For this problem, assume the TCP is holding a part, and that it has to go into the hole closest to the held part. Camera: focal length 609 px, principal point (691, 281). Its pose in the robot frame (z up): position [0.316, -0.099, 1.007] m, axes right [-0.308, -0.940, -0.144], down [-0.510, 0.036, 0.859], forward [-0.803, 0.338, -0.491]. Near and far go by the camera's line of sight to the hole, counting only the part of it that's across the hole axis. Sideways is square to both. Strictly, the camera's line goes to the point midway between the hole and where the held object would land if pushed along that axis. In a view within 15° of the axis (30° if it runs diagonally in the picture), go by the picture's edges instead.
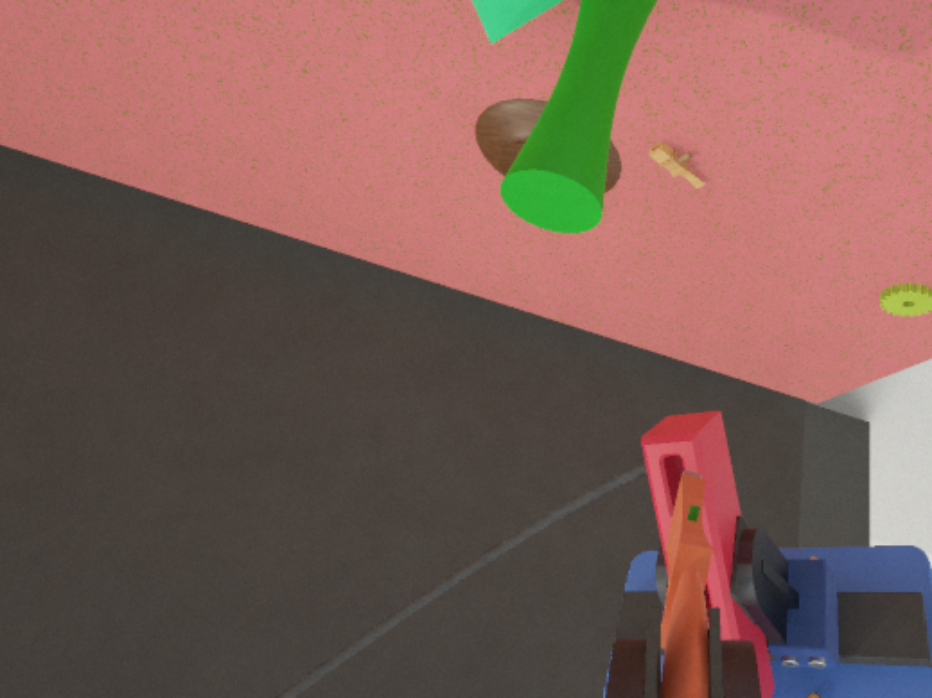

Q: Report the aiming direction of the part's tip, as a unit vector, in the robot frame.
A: [-0.81, 0.34, -0.47]
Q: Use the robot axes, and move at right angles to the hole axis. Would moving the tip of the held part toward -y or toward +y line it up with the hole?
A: +y
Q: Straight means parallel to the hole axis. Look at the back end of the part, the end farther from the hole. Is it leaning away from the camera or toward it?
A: Toward it
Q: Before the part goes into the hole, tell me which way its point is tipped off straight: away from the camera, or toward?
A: Away
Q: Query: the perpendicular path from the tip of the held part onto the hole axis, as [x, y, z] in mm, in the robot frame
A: [0.5, 4.7, -0.8]
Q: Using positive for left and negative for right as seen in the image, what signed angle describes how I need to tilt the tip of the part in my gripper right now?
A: -11°
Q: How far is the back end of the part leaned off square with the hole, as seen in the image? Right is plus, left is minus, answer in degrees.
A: 11°
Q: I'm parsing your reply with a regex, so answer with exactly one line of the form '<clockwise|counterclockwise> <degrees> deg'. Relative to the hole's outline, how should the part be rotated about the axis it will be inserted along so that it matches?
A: counterclockwise 23 deg
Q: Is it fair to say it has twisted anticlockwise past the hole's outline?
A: No
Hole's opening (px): (676, 487)
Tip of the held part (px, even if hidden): (685, 501)
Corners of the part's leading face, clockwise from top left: (682, 470), (701, 474), (689, 533), (669, 529)
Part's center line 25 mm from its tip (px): (685, 543)
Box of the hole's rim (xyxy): [661, 456, 691, 517]
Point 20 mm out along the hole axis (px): (645, 522)
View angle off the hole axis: 31°
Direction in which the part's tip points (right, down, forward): [-0.01, 0.02, 1.00]
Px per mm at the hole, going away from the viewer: 3.4
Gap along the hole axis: 5.8 mm
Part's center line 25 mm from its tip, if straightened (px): (644, 552)
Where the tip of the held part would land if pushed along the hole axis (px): (693, 492)
